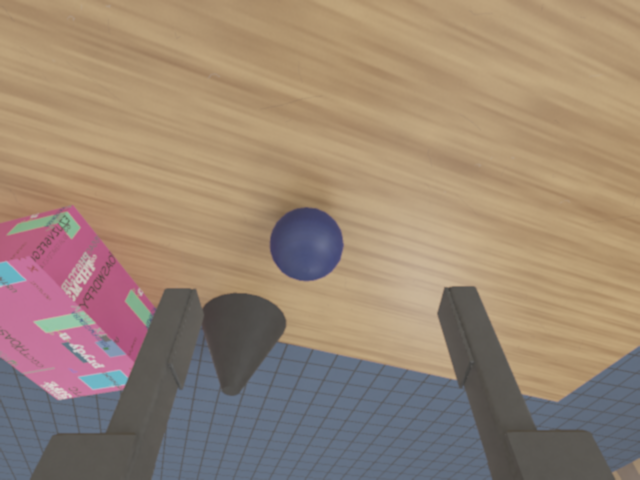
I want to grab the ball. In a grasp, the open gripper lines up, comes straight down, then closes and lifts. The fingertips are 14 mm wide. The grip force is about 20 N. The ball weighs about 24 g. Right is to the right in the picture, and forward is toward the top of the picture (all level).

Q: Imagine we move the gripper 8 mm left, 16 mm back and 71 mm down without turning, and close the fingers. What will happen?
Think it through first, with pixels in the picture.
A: Open fingertips: (222, 219) and (385, 218)
Their height above the table: 29 mm
Way in: clear.
The fingers overlap it by 6 mm from their tips.
They meet a corner or a slope.
That's too steep for friction to hold.
Answer: It slips out as the fingers close.

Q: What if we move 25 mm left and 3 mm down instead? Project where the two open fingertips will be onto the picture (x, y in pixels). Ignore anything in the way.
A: (131, 296) and (368, 294)

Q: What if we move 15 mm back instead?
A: (208, 329) and (432, 327)

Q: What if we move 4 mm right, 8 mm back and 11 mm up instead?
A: (208, 340) and (453, 339)

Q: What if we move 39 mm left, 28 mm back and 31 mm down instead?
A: (142, 291) and (327, 290)
